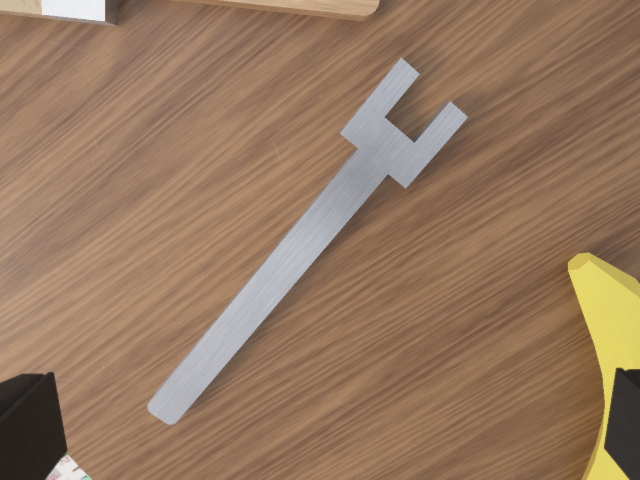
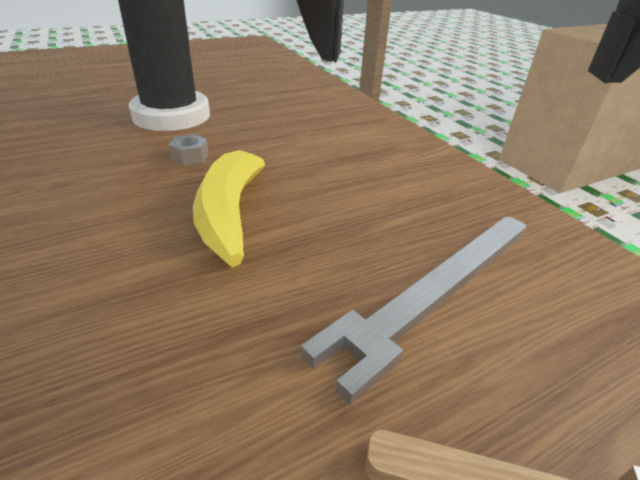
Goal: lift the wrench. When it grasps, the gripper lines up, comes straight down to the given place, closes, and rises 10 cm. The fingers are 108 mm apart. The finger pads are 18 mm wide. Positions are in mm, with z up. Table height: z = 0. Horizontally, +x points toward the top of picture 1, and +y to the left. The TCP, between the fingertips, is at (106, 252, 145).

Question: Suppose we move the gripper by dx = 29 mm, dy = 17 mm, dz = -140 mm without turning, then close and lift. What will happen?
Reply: A finger hits the wrench on the way in.

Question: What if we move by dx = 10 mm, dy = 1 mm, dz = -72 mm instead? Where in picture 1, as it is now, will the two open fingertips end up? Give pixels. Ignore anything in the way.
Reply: (165, 257) and (490, 253)

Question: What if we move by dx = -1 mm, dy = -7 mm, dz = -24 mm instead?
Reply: (142, 358) and (582, 354)
